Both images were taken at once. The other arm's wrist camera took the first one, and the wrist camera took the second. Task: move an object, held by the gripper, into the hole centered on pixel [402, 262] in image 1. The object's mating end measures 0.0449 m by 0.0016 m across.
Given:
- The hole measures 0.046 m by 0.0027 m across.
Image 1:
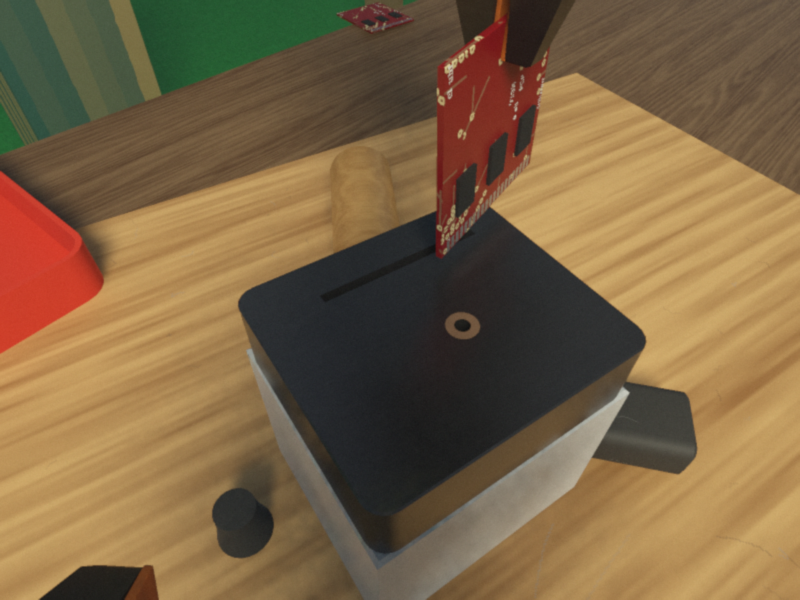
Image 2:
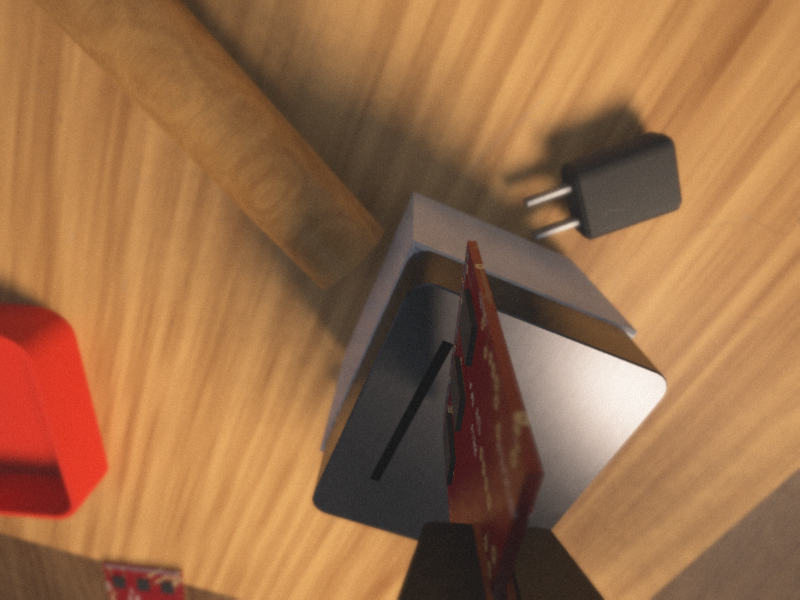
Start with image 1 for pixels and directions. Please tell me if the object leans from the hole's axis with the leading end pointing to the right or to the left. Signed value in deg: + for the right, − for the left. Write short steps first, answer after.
Leading end at (486, 206)
30 mm back along its center line: (496, 104)
If it were straight, that would be at (502, 99)
The difference has a component of 6.1 px to the left
At about 4.49 px/mm, that's 6.1 / 4.49 = 1.4 mm
Its rear end leans asin(1.4 / 30) = 3° that way, so its leading end points to the right
=> 3
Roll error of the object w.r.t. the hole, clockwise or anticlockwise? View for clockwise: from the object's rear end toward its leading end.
anticlockwise
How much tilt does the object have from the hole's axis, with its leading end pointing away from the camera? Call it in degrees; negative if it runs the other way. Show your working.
If it were straight, the object would be seen about 53° from end-on
It's seen about 48° from end-on
Its rear end leans 53 - 48 = 5° nearer to the camera, so its leading end points further from the camera
=> 5
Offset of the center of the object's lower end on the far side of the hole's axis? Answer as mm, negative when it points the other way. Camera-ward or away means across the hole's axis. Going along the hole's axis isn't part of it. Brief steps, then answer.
Image 1: leading end at (486, 206), hole at (402, 262)
Image 2: leading end at (457, 341), hole at (408, 417)
Let g be the gap along the axis, d the offset away from image 1's camera, and s the offset to the right in image 1
s ≈ 20.5 mm
In image 1 it looks 15.3 mm out along the axis: 0.73 g + 0.68 d - 0.07 s = 15.3
In image 2 it looks -15.1 mm out along the axis: 0.65 g - 0.67 d - 0.35 s = -15.1
Solving: g = 6.3 mm, d = 17.9 mm
=> 17.9
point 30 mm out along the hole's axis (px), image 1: (403, 160)
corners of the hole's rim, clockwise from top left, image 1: (319, 295), (469, 228), (475, 233), (324, 302)
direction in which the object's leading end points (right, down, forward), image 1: [0.03, 0.61, 0.79]
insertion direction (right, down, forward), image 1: [-0.02, 0.67, 0.74]
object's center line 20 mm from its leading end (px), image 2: (467, 413)
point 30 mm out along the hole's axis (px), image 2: (406, 529)
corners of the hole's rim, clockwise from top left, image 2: (442, 340), (453, 344), (378, 481), (369, 478)
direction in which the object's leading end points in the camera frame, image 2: [0.02, -0.51, 0.86]
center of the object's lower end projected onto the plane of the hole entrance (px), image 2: (454, 326)
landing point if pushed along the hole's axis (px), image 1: (483, 225)
